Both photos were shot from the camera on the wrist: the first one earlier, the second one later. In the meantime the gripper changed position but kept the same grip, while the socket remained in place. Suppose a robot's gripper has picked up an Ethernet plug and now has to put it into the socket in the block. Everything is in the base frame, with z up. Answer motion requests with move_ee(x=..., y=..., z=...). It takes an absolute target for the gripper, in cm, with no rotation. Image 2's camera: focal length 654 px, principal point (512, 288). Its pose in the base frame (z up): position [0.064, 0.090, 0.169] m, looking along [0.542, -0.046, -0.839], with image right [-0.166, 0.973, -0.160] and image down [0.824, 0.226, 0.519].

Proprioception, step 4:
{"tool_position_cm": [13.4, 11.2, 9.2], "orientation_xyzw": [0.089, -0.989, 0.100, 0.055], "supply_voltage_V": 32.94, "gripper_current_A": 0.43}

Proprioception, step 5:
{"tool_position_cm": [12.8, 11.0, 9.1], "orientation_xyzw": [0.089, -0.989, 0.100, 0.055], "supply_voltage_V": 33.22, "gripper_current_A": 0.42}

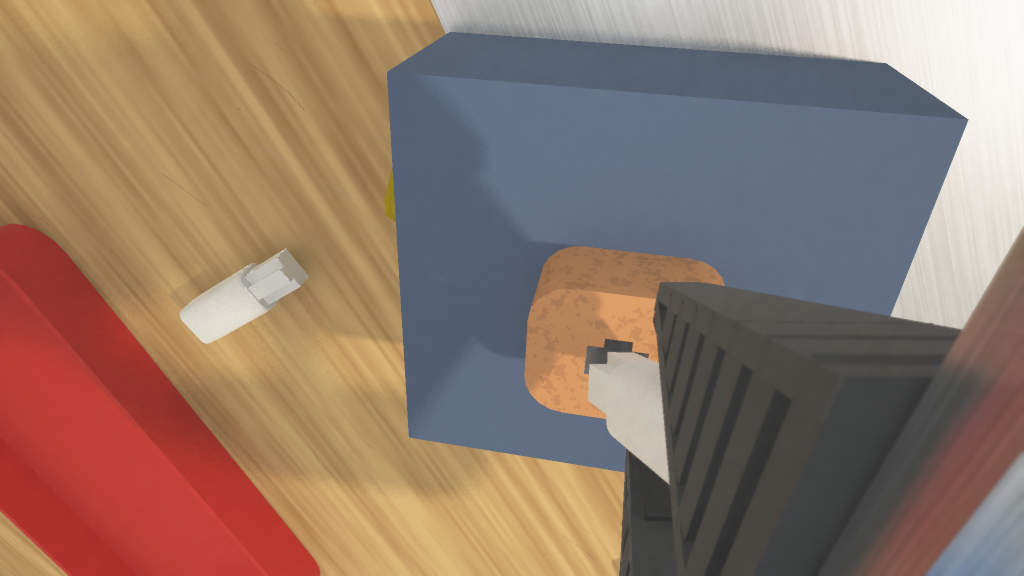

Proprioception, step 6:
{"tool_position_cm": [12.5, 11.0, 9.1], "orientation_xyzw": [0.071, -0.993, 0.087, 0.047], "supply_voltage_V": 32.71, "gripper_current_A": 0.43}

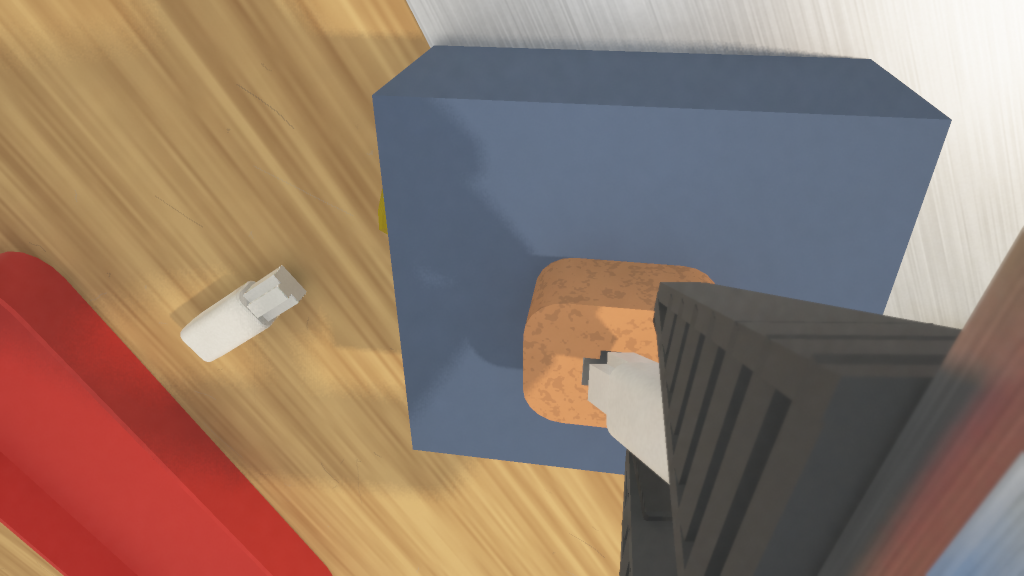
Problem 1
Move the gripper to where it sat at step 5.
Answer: move_ee(x=12.8, y=11.0, z=9.1)

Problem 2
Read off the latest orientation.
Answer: [0.071, -0.993, 0.087, 0.047]
